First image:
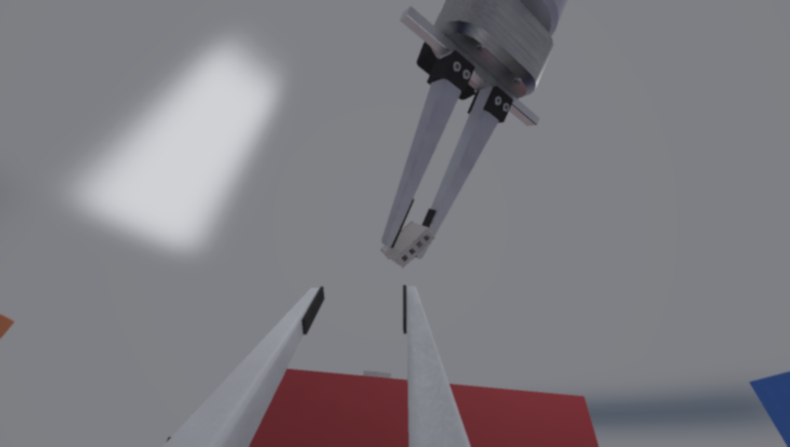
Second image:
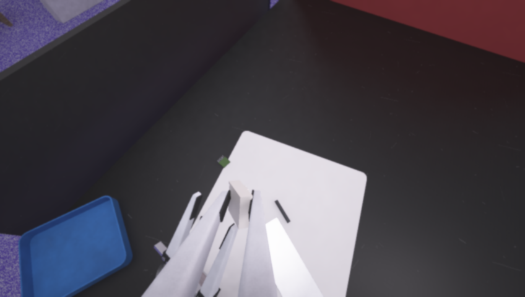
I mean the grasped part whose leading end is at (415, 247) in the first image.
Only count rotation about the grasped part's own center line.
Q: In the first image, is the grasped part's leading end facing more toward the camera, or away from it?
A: Toward

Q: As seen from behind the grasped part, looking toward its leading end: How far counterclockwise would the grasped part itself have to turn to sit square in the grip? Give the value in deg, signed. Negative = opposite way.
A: -26

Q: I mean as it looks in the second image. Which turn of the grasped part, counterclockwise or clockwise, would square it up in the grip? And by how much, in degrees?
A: 26° clockwise

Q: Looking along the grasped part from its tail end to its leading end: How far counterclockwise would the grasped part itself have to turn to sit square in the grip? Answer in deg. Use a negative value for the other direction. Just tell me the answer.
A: -26
